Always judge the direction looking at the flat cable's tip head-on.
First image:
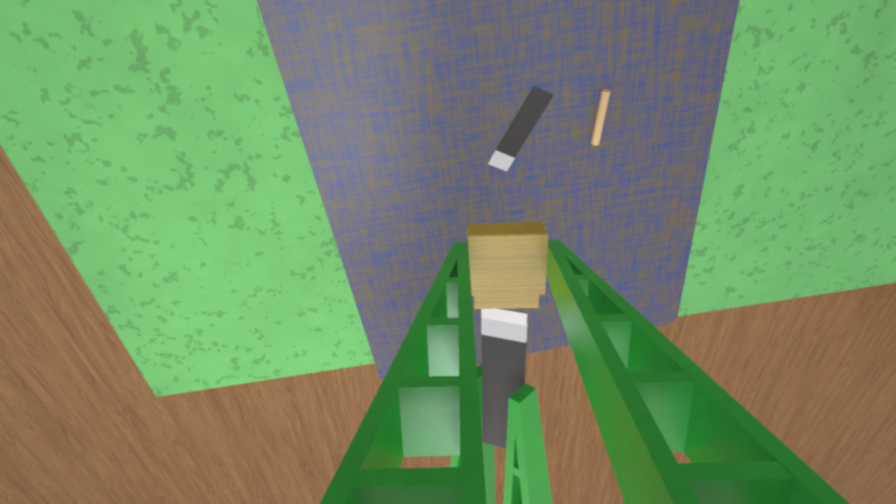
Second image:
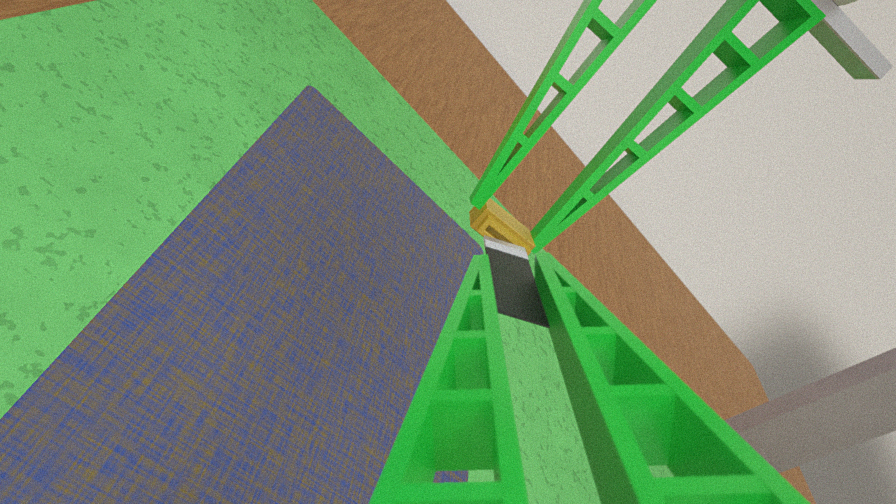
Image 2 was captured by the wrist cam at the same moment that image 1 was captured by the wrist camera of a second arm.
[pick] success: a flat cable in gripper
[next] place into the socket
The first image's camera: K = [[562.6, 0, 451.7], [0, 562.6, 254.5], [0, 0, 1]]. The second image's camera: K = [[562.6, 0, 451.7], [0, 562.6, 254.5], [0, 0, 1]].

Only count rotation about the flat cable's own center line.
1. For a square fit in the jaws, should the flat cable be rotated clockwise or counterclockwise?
clockwise
